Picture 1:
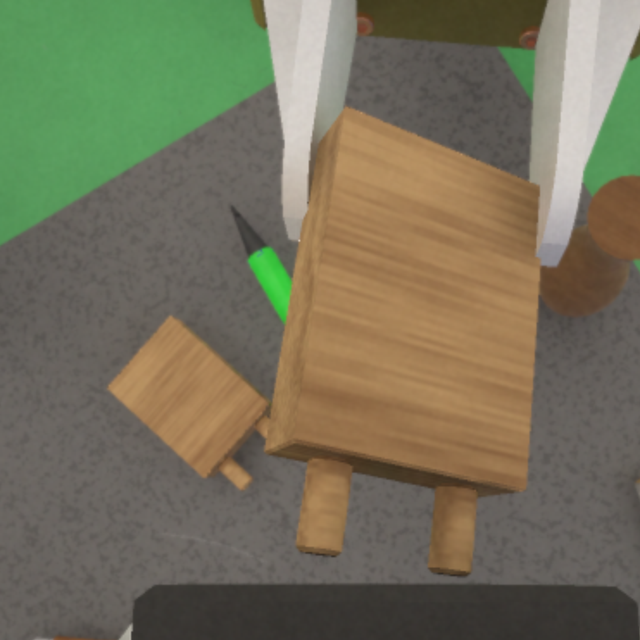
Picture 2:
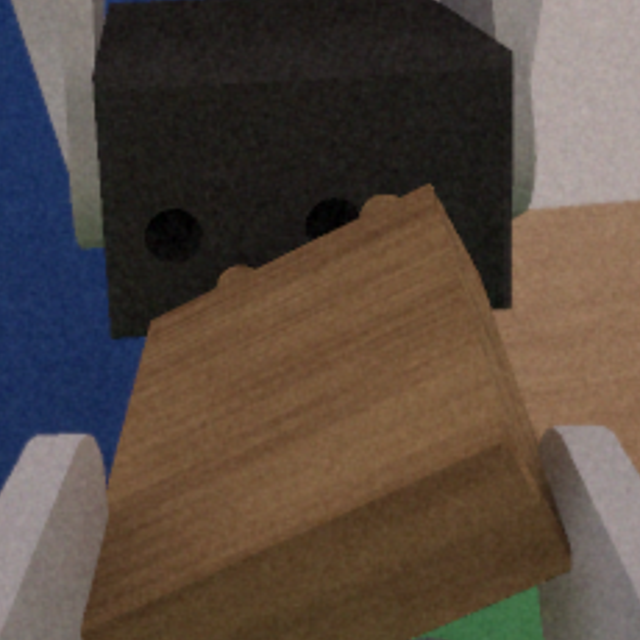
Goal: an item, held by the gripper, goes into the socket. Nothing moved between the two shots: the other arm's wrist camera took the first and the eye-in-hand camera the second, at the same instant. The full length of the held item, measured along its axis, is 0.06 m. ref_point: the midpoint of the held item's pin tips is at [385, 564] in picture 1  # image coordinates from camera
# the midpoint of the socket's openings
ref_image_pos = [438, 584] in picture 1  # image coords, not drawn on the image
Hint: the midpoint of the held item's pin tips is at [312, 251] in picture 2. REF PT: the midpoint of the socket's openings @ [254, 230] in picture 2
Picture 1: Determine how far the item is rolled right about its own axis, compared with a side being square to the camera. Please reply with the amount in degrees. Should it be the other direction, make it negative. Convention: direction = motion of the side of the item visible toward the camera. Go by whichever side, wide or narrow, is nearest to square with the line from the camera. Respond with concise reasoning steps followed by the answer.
Across its leading end, its midline runs from [296, 550] to [466, 577]
Square to the camera, that would run from [291, 552] to [481, 577]
So it's rolled about 27° right
Answer: 27

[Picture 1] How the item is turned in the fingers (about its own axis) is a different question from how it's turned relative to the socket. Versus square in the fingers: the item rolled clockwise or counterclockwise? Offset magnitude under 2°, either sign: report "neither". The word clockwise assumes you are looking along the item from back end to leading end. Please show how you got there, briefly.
Across its leading end, its midline runs from [296, 550] to [466, 577]
Square in the fingers, that would run from [291, 552] to [481, 577]
So it's rolled about 27° counterclockwise
Answer: counterclockwise

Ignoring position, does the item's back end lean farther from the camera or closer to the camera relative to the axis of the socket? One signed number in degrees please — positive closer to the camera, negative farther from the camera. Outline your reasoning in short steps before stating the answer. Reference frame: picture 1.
If it were straight, the item would be seen about 91° from end-on
It's seen about 93° from end-on
Its back end leans 93 - 91 = 2° farther from the camera, so its leading end points closer to the camera
Answer: -2

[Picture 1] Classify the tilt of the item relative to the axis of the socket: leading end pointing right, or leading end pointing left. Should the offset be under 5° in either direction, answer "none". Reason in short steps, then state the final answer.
Leading end at [385, 564]
50 mm back along its center line: [424, 227]
If it were straight, that would be at [383, 219]
The difference has a component of 40.5 px right
At about 6.7 px/mm, that's 40.5 / 6.7 = 6.0 mm
Its back end leans asin(6.0 / 50) = 7° that way, so its leading end points left
Answer: left

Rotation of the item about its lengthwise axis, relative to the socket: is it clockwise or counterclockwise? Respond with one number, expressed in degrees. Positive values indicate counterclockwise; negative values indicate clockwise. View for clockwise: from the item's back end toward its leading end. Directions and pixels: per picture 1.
27

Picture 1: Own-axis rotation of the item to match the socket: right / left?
left

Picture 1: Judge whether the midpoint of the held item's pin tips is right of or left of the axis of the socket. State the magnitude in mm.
left, 6.8 mm

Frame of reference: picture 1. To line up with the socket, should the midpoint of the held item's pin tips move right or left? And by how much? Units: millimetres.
right, 6.8 mm
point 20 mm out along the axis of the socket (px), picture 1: [435, 430]
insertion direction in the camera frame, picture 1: [0.00, 0.97, -0.25]
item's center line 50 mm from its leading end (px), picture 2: [319, 509]
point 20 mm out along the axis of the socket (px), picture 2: [270, 298]
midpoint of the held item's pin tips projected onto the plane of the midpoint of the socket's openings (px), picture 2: [309, 243]
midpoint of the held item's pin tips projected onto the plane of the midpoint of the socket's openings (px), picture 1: [386, 584]
